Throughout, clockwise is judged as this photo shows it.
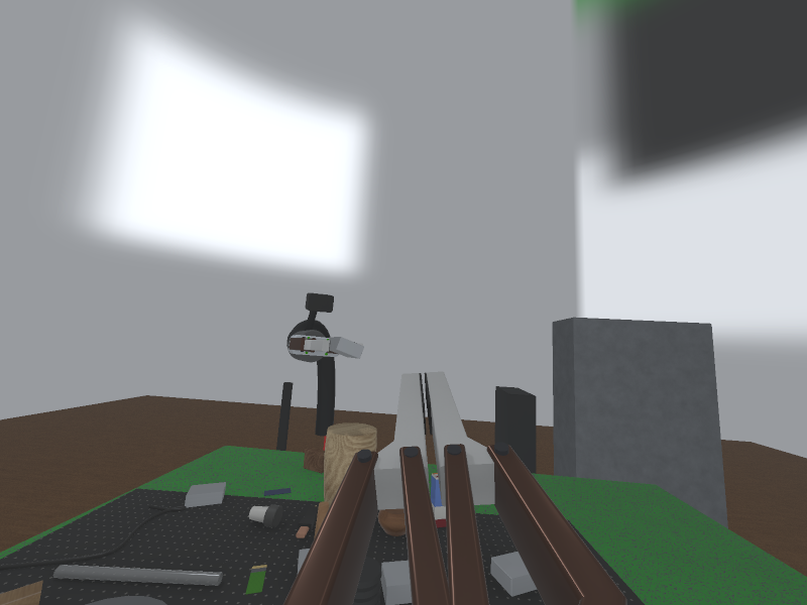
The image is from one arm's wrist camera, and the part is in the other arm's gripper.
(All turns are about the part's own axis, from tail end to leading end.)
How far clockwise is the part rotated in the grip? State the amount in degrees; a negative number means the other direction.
16
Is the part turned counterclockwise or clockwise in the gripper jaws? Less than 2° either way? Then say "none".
Clockwise
